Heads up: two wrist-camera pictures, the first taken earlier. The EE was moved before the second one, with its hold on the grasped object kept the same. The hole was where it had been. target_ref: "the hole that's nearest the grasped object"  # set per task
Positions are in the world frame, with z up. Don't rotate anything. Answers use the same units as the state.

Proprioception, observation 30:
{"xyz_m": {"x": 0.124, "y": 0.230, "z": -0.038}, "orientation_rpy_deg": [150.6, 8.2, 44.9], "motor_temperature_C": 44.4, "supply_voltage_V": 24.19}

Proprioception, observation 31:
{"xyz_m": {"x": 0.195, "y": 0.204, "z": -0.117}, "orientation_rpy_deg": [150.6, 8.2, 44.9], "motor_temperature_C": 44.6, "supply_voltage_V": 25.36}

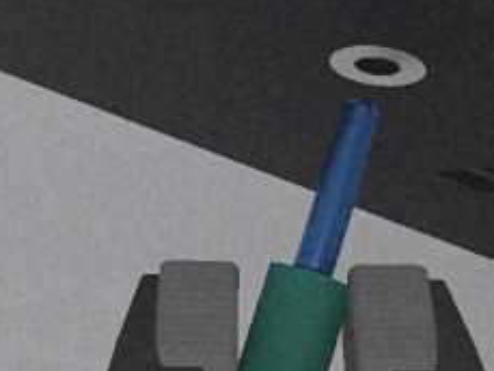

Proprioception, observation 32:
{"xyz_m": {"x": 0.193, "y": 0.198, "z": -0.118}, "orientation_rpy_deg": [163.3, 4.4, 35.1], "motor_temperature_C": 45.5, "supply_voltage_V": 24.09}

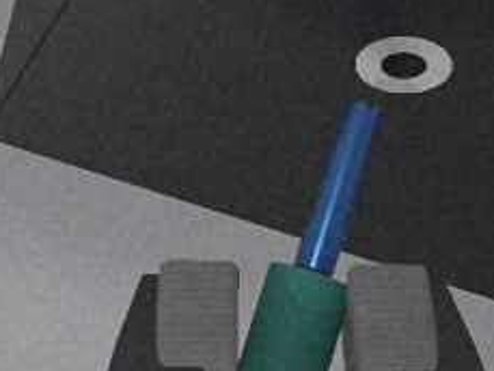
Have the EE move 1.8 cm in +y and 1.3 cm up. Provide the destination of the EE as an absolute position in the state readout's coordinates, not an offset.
{"x": 0.193, "y": 0.216, "z": -0.105}
